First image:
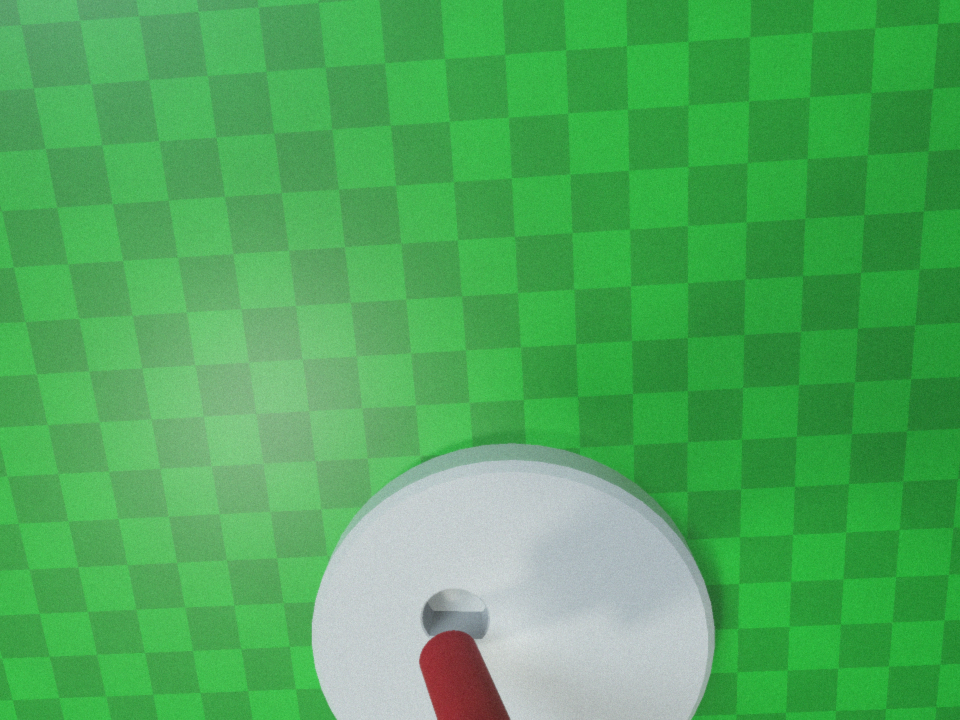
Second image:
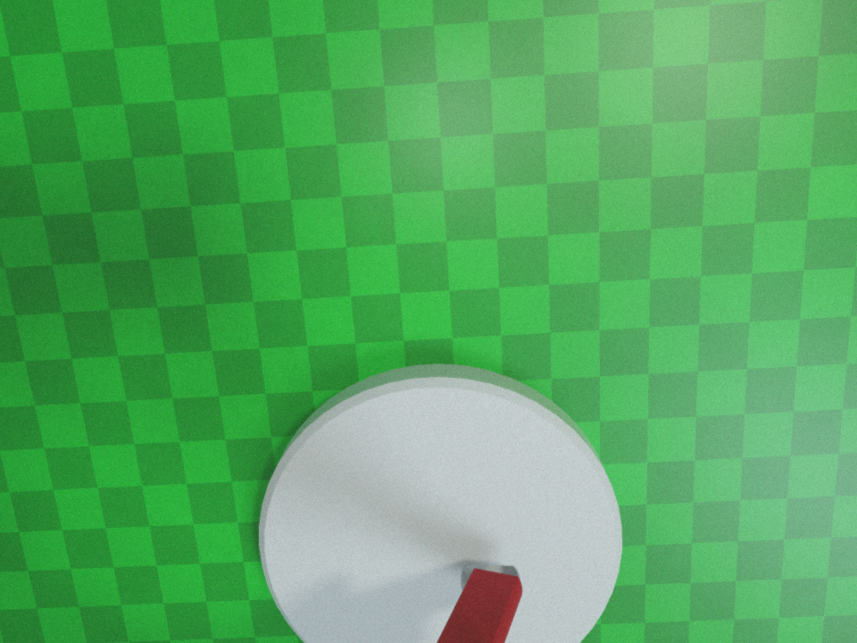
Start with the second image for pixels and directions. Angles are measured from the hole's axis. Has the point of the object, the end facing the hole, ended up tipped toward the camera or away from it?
Away from it
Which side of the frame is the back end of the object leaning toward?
Left
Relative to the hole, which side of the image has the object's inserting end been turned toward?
Right
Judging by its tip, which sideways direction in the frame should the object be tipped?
Left
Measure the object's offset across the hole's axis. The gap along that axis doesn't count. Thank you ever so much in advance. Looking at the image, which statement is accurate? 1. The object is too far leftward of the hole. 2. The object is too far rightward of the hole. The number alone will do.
2
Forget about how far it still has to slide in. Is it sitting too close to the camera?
Yes
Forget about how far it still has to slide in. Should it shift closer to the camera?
No
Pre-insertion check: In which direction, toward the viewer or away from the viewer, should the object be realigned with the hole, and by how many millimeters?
Away from the viewer, 4.2 mm
